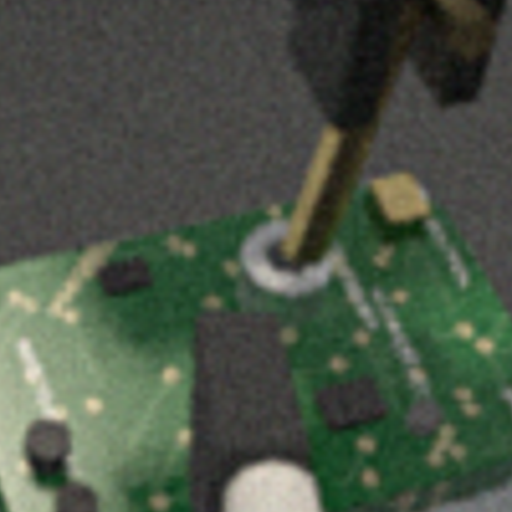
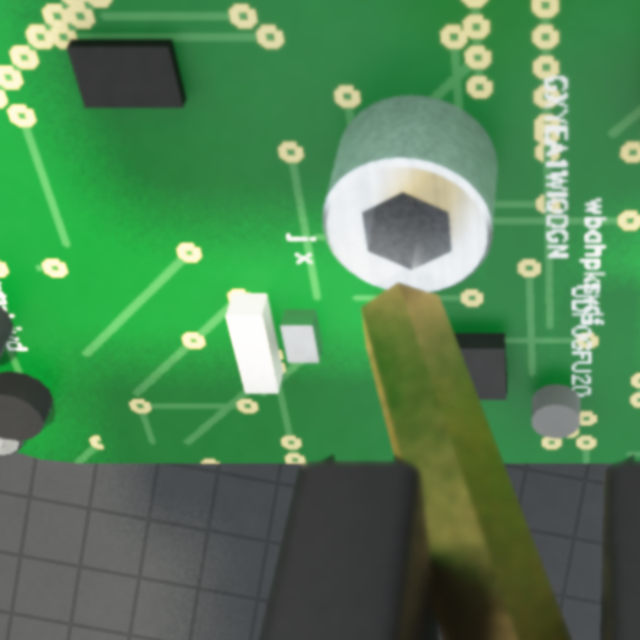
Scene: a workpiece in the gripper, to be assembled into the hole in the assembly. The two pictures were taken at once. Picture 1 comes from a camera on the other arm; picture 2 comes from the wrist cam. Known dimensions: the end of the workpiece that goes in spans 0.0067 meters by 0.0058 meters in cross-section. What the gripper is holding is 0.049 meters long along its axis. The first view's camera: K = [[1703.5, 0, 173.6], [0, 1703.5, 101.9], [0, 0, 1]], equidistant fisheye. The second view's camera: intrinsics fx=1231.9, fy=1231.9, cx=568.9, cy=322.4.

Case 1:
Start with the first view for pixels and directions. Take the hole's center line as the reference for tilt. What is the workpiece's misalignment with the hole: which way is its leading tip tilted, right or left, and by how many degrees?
Left, 6.3 degrees

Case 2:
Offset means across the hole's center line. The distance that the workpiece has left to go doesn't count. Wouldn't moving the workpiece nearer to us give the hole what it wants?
No

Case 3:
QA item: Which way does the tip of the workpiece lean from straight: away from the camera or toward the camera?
The tip leans 18.5° toward the camera.

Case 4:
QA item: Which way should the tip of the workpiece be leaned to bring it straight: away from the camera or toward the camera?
The tip should be leaned 18.5° away from the camera.

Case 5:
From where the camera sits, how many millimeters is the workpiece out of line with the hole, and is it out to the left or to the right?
2.0 mm, to the right
